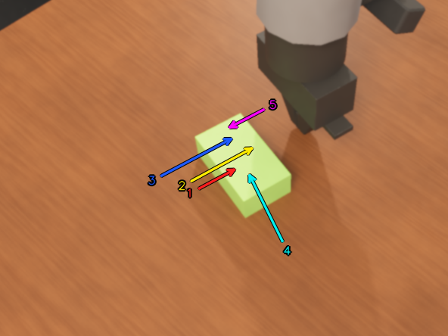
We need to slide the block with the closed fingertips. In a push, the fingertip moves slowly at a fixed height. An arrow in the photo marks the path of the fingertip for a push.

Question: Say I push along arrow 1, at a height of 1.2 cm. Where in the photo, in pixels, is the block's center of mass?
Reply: (242, 164)

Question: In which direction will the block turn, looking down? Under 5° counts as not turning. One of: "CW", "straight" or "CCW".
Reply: straight
